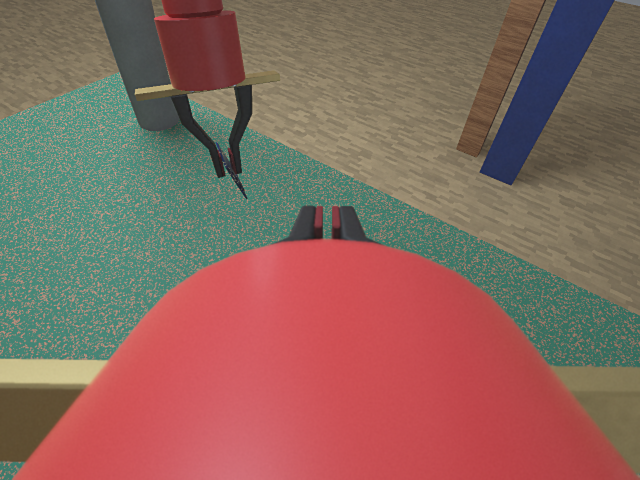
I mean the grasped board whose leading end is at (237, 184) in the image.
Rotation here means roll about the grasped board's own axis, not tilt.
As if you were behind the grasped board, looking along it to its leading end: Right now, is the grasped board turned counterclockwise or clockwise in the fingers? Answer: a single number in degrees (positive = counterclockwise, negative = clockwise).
-19.9
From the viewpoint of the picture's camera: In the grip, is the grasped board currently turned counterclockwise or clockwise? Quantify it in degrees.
19.9° counterclockwise
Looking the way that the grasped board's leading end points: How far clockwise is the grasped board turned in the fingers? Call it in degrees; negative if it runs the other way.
19.9
